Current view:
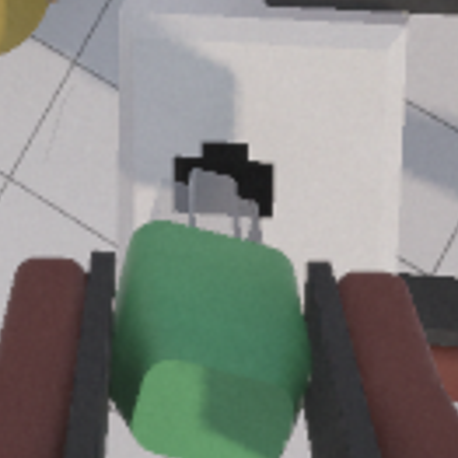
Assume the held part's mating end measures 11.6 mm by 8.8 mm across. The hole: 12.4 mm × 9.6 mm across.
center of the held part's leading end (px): [201, 214]
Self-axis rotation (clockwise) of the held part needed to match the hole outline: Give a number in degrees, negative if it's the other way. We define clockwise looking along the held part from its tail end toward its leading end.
-14.0
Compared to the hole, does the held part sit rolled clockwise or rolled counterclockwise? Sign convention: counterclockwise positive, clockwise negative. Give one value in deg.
-14.0
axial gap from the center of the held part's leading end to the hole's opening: 8.4 mm
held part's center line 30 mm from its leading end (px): [209, 371]
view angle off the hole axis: 25.7°
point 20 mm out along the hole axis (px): [211, 270]
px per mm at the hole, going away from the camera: 7.6
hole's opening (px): [223, 187]
